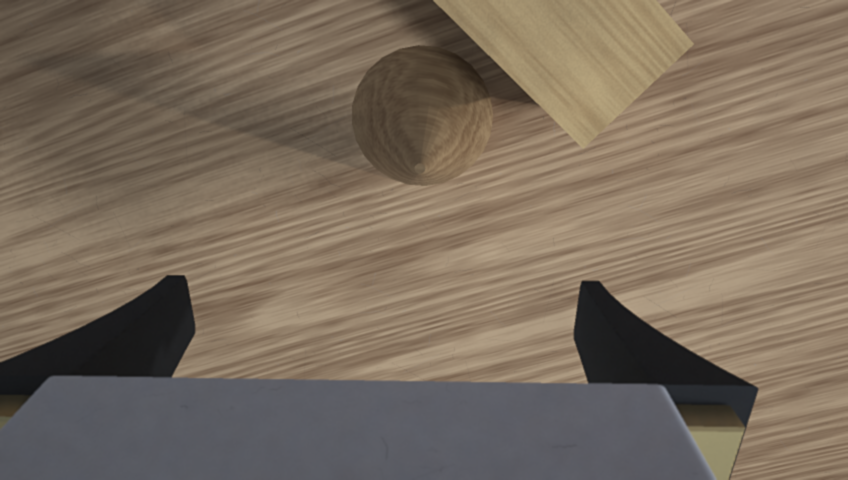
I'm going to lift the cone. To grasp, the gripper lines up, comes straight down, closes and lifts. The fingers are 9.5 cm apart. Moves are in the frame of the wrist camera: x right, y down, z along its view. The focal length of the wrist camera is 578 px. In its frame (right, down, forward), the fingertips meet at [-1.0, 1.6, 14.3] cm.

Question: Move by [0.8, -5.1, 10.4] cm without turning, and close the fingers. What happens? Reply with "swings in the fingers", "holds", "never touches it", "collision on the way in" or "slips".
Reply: holds

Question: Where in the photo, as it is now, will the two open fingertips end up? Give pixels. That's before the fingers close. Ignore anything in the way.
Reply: [307, 156] and [530, 159]

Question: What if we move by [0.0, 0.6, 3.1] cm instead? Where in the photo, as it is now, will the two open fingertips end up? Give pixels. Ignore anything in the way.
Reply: [233, 313] and [549, 317]

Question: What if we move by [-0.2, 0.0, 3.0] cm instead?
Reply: [225, 292] and [543, 296]
